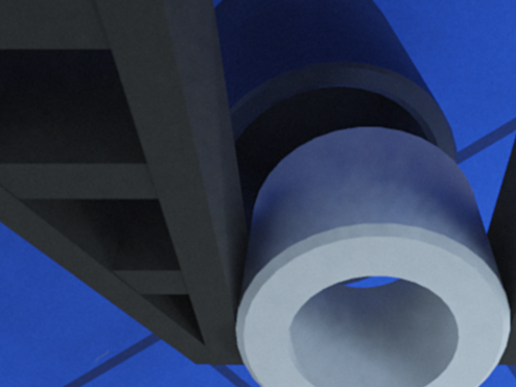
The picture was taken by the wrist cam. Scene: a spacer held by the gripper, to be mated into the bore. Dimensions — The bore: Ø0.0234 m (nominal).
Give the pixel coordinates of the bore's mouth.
(330,192)
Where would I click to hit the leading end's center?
(364,232)
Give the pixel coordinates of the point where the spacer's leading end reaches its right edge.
(476,204)
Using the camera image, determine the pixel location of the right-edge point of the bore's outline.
(433,156)
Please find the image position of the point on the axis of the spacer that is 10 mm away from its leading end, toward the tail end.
(369,294)
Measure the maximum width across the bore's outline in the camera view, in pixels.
217
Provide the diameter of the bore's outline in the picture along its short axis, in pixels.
179
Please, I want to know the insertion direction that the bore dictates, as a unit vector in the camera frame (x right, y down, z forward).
[-0.17, -0.69, 0.70]
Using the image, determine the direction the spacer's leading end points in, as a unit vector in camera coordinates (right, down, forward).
[0.00, -0.65, 0.76]
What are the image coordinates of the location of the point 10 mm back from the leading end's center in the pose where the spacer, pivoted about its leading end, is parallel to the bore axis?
(387,298)
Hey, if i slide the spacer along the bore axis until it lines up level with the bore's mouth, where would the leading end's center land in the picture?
(349,190)
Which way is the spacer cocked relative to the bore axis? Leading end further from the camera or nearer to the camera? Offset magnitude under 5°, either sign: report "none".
Further
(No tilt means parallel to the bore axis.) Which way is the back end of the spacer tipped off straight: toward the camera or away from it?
The back end is tipped toward the camera.
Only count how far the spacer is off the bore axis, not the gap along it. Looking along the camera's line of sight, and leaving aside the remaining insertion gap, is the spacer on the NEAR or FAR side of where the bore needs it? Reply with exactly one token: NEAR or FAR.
FAR
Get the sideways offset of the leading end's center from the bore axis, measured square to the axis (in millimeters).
2.1
